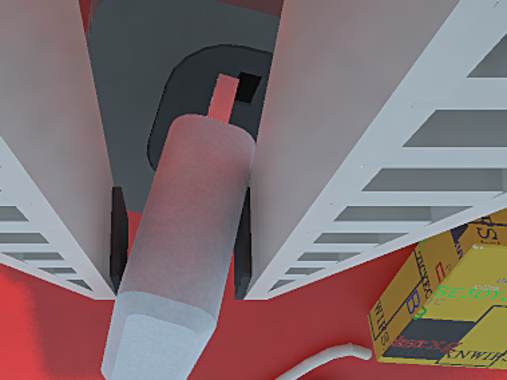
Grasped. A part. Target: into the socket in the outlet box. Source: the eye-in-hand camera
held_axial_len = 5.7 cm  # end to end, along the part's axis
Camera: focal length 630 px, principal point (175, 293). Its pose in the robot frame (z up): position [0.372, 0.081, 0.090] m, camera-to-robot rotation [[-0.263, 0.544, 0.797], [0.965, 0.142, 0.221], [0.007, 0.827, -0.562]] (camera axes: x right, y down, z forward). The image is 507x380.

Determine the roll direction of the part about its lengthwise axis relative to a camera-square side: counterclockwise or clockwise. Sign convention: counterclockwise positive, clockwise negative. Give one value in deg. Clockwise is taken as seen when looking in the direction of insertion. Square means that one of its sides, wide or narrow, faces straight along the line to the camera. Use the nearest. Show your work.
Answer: Across its tip, its midline runs from (204, 121) to (222, 127)
Square to the camera, that would run from (204, 122) to (222, 127)
So it's rolled about 2° clockwise
Answer: -2
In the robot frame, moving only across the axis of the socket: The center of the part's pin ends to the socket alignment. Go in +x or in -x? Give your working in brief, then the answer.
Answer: Move right ≈ 3.2 mm, along [-0.37, 0.93, 0.00]
Move away from the camera ≈ 5.3 mm, along [0.93, 0.37, 0.00]
x: 3.2 × -0.37 + 5.3 × 0.93 = 3.7 mm
Answer: +x
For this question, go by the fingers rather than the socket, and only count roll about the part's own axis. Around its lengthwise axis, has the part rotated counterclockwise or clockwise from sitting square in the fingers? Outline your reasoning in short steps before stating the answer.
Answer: Across its tip, its midline runs from (204, 121) to (222, 127)
Square in the fingers, that would run from (204, 123) to (222, 126)
So it's rolled about 11° clockwise
Answer: Clockwise
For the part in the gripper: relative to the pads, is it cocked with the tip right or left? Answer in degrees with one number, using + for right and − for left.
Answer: 13
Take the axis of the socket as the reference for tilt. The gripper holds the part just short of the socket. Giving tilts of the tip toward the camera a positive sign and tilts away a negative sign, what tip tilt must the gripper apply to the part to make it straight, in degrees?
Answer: -3°
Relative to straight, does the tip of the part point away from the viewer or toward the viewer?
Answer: toward
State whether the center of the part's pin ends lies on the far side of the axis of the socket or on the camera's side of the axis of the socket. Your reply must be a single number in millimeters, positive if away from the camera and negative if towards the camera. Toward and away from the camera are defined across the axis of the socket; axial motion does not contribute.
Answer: -5.3
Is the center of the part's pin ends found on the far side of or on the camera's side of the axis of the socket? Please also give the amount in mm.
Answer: Camera's side, 5.3 mm
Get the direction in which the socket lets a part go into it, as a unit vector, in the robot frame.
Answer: [0.00, 0.00, -1.00]
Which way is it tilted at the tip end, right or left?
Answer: right
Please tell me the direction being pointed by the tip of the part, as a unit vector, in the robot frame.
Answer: [-0.14, 0.20, -0.97]
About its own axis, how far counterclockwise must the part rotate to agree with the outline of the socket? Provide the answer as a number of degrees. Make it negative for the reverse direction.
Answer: -4
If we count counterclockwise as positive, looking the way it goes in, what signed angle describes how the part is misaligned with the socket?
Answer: 4°
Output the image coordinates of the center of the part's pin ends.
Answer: (213, 124)
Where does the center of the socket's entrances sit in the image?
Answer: (228, 129)
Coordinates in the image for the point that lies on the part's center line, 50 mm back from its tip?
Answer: (157, 330)
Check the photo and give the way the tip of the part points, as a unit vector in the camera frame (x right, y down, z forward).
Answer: [0.23, -0.85, 0.48]
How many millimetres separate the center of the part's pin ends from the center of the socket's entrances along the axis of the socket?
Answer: 4.1 mm
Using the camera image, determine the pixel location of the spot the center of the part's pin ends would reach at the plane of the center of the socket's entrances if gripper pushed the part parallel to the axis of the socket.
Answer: (212, 111)
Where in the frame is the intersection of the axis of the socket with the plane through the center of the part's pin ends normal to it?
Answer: (229, 141)
